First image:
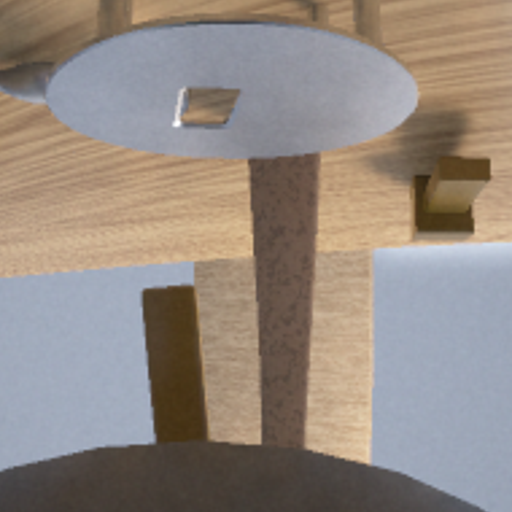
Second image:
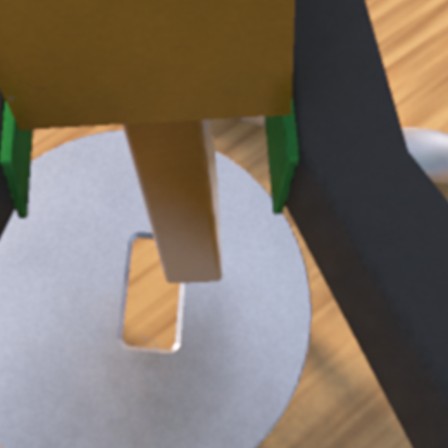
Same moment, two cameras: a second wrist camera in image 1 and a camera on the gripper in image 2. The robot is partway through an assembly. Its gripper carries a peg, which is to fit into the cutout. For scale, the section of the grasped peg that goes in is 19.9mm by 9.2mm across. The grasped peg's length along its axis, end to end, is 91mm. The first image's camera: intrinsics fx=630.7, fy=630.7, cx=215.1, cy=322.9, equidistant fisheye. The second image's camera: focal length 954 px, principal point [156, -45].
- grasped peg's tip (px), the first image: [170, 289]
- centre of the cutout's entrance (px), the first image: [207, 109]
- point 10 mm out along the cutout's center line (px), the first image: [207, 159]
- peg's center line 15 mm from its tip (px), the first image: [178, 371]
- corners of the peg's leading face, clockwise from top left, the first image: [143, 288], [191, 284], [194, 290], [153, 294]
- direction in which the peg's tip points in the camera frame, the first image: [-0.09, -1.00, 0.00]
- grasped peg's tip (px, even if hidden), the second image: [192, 223]
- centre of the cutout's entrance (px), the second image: [153, 290]
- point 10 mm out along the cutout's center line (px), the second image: [153, 273]
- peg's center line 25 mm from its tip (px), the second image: [180, 158]
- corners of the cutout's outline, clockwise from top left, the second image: [133, 235], [183, 240], [174, 349], [121, 343]
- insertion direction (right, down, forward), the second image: [0.00, 0.59, 0.81]
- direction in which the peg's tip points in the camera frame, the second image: [0.10, 0.60, 0.80]
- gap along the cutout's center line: 34.2 mm
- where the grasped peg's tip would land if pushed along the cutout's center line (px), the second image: [186, 287]
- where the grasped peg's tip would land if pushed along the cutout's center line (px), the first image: [174, 110]

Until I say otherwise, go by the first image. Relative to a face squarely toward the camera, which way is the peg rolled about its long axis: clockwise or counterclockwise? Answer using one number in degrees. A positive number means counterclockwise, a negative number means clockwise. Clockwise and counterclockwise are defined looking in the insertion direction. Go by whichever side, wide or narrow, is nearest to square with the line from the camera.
3

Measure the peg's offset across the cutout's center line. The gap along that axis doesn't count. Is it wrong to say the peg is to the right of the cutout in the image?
Yes

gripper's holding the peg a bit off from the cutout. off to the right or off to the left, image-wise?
to the left

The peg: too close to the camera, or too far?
Too far

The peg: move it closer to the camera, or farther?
Closer

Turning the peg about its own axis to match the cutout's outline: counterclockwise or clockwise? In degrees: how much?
6° clockwise
